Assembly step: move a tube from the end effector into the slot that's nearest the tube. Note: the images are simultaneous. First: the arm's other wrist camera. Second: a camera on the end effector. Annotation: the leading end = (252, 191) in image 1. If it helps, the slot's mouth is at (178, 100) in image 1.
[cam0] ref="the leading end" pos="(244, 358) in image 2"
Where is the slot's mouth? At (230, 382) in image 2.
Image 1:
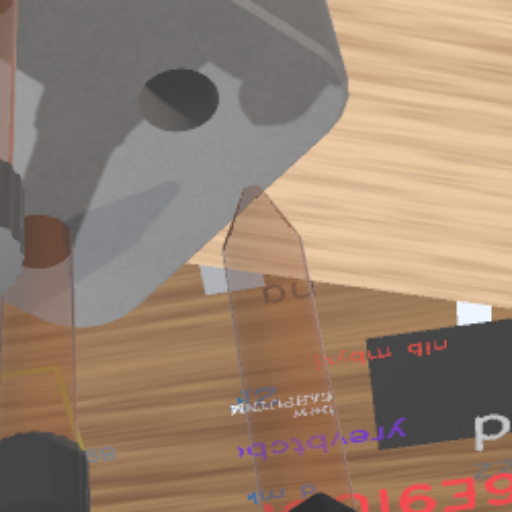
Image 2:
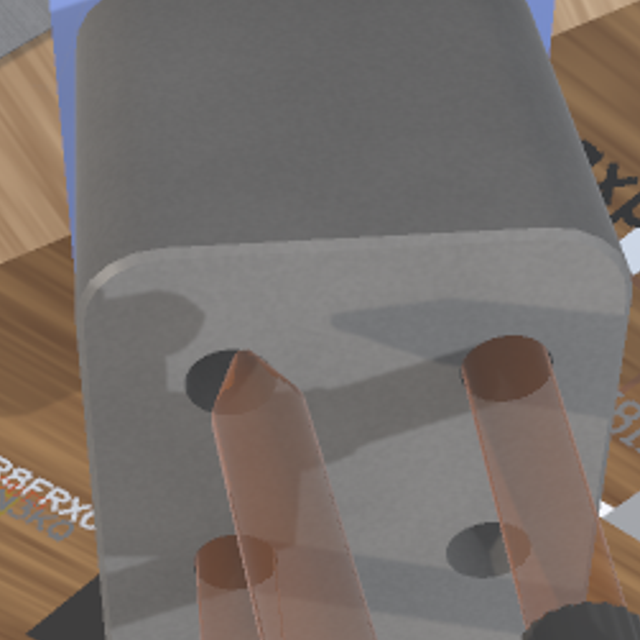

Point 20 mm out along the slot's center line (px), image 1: (193, 226)
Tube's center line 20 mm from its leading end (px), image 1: (279, 344)
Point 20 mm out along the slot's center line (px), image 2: (246, 543)
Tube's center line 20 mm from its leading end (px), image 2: (284, 511)
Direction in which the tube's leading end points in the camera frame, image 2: [-0.09, -0.48, 0.87]
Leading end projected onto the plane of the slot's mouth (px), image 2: (238, 304)
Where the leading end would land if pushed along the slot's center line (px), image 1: (244, 147)
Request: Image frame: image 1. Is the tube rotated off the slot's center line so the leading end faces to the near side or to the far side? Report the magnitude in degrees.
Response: 8° to the near side
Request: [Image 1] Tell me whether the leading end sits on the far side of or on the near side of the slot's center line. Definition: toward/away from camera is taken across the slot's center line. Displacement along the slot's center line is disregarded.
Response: Far side
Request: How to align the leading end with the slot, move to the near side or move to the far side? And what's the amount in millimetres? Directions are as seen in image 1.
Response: 8.4 mm to the near side
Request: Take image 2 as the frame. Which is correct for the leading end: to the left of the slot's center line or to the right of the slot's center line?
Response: Right
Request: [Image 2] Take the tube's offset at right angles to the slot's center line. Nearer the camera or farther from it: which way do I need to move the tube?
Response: Farther from it.
